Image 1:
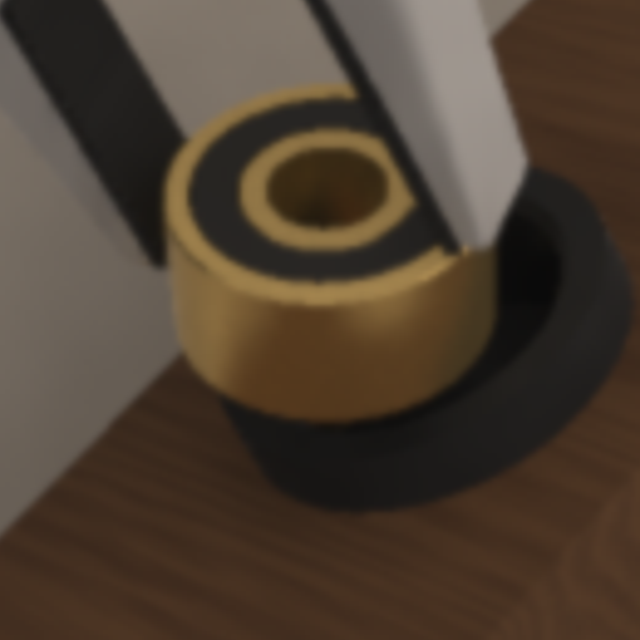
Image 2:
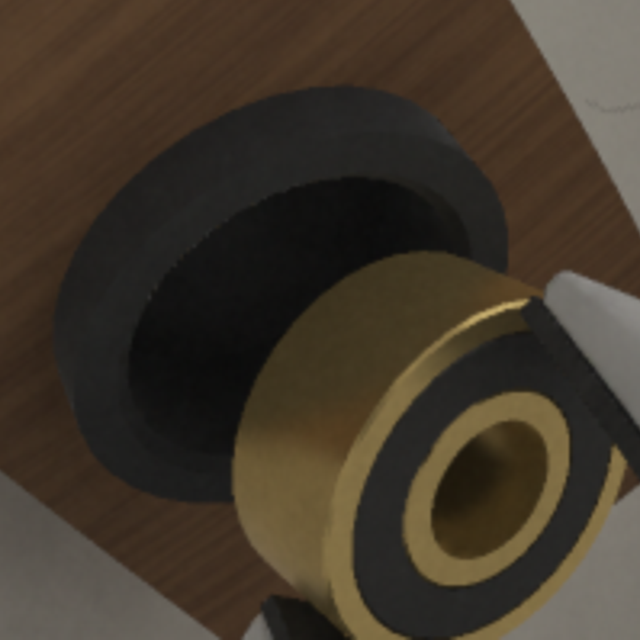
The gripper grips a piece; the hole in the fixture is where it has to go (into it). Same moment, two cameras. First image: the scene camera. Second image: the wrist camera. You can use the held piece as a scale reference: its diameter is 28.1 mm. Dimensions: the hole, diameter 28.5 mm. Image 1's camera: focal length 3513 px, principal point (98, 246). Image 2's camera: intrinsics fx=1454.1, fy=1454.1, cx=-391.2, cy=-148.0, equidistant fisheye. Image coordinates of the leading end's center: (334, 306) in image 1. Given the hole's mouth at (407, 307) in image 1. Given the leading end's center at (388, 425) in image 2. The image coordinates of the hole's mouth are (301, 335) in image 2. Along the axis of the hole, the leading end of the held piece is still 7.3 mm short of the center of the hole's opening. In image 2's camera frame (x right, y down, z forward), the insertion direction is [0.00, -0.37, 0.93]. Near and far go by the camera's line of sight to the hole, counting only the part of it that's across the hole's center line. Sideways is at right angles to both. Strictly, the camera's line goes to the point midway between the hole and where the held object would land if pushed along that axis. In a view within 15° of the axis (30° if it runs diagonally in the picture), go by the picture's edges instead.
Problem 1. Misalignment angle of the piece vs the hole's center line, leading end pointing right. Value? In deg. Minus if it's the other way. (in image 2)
-16
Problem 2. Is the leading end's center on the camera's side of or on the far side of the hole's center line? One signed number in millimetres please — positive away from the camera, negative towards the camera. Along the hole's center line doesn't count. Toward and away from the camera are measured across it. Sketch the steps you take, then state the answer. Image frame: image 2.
Image 2: leading end at (388, 425), hole at (301, 335)
Image 1: leading end at (334, 306), hole at (407, 307)
Let g be the gap along the axis, d the offset away from image 2's camera, and s the offset to the right in image 2
s ≈ 2.4 mm
In image 2 it looks 10.0 mm out along the axis: 0.75 g + 0.66 d - 0.01 s = 10.0
In image 1 it looks -5.5 mm across the axis (right is positive): -0.94 d + 0.35 s = -5.5
Solving: g = 7.4 mm, d = 6.7 mm
Final answer: 6.7
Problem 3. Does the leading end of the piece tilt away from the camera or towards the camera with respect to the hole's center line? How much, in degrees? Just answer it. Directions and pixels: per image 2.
15 degrees away
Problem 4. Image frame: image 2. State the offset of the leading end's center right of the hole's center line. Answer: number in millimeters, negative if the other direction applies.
2.4
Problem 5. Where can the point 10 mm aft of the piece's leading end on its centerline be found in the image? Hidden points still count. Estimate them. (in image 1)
(329, 221)
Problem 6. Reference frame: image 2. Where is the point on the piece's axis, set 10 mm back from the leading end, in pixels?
(460, 471)
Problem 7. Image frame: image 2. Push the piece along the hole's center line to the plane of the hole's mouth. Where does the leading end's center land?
(353, 365)
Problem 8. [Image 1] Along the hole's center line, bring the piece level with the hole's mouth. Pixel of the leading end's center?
(368, 364)
